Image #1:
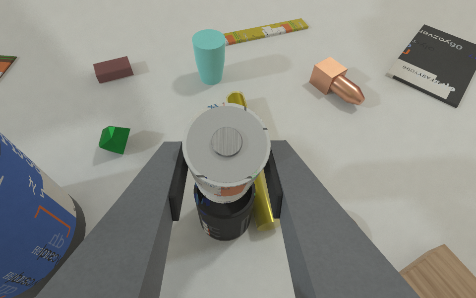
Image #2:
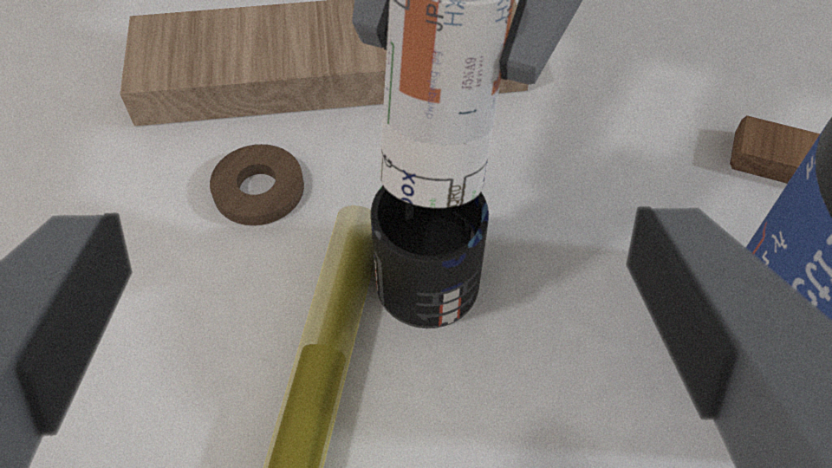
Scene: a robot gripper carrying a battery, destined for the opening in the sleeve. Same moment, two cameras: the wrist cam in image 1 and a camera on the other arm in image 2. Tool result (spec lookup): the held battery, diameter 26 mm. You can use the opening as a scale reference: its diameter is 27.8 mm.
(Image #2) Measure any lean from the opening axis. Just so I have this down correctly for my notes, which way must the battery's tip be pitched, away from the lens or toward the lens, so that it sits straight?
Away
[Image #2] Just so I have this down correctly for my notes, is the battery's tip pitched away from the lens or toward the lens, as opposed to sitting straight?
Toward
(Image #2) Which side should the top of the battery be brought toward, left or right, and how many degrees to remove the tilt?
Left, 3.9°
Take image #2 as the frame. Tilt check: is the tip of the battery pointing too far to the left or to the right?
left
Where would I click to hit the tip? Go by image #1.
[223, 175]
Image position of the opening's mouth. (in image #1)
[224, 188]
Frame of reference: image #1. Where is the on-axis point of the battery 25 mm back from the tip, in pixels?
[225, 162]
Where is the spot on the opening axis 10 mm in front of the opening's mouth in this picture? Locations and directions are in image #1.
[224, 179]
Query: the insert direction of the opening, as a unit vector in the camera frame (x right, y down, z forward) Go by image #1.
[-0.03, 0.56, 0.83]
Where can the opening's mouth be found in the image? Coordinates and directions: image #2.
[429, 211]
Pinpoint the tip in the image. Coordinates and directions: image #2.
[431, 177]
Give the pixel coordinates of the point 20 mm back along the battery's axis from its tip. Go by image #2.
[439, 106]
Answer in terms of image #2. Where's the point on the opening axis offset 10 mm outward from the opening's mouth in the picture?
[430, 188]
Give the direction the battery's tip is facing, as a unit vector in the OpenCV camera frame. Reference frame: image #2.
[-0.08, 0.78, 0.62]
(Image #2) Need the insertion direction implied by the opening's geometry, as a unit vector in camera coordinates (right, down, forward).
[0.00, 0.56, 0.83]
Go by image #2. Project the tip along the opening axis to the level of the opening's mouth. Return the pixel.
[430, 212]
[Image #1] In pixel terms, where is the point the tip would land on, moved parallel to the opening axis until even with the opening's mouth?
[224, 188]
